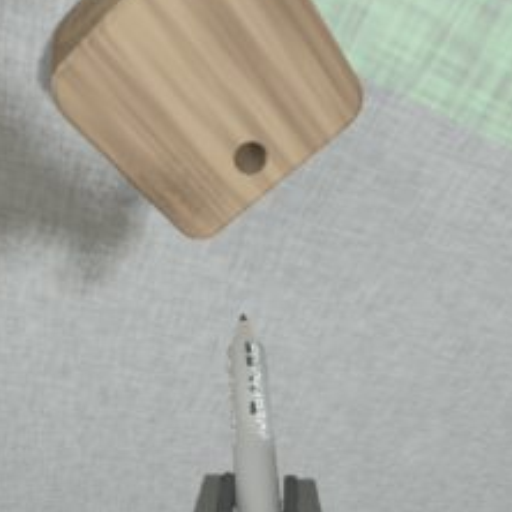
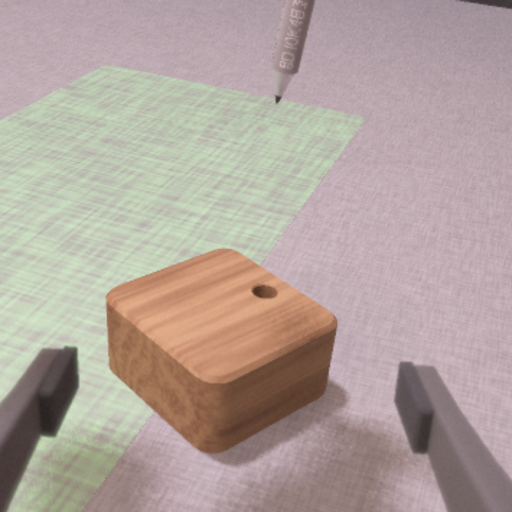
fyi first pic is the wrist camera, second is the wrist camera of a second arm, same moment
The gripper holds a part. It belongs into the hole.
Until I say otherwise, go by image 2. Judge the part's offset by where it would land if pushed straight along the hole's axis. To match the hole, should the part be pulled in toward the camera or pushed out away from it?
Pushed out
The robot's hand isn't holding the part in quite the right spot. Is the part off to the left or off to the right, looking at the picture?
It's off to the left.
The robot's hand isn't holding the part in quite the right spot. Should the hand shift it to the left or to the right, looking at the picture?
It should shift it to the right.
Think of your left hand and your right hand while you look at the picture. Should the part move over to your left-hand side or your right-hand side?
It should move over to the right-hand side.
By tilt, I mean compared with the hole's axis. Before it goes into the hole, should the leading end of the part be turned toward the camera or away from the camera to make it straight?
toward
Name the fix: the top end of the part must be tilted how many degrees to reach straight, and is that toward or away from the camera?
5.2 degrees away from the camera
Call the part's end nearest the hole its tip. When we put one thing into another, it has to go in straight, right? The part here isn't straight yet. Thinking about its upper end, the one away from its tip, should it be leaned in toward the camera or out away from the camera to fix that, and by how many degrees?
Out away from the camera, 5.2 degrees.
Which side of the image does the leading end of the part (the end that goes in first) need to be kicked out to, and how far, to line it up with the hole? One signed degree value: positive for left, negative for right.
-6.8°
